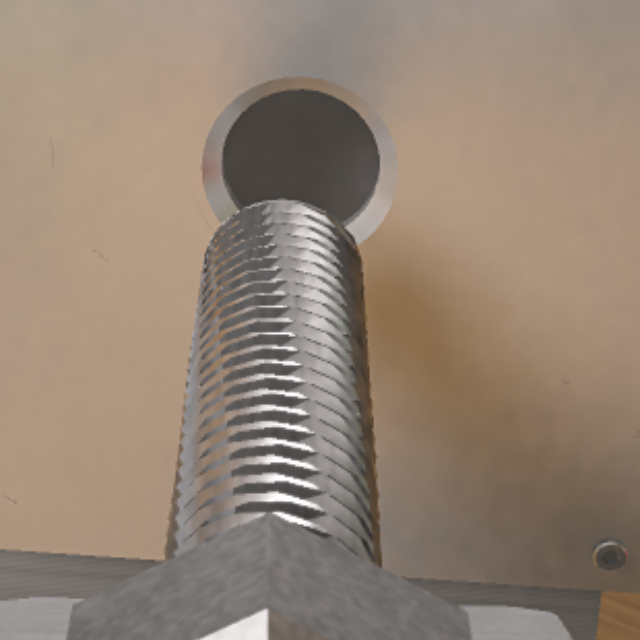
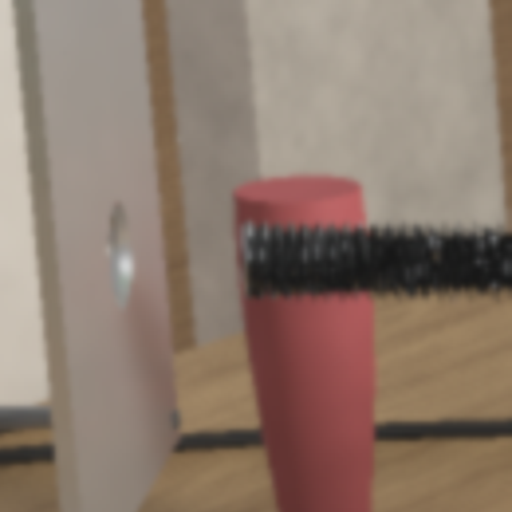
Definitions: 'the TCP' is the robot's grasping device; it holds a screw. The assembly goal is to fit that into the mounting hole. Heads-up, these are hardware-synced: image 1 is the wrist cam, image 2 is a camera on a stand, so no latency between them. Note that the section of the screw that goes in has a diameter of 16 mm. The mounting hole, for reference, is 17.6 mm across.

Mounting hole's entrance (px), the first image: (299, 171)
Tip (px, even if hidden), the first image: (281, 270)
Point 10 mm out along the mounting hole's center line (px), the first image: (294, 204)
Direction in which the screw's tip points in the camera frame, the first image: [0.04, -0.44, 0.90]
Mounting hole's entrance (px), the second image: (120, 254)
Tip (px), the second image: (245, 261)
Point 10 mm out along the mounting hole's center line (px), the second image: (171, 254)
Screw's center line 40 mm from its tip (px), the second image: (463, 261)
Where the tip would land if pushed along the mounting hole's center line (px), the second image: (120, 262)
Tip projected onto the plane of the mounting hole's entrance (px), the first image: (295, 183)

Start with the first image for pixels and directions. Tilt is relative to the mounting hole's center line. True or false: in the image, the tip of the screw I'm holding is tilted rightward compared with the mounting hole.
False

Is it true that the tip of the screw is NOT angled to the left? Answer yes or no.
no

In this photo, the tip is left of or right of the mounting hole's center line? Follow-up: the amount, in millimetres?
Left, 0.3 mm

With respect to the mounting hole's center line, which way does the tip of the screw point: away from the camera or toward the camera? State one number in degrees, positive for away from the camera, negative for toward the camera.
-1

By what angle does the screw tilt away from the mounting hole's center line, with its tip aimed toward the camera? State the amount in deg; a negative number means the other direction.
1

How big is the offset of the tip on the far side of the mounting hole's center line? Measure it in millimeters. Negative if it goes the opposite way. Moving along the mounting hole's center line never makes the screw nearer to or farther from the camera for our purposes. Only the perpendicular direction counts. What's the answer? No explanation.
1.5

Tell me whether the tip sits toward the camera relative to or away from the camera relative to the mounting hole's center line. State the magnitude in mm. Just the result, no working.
Away, 1.5 mm
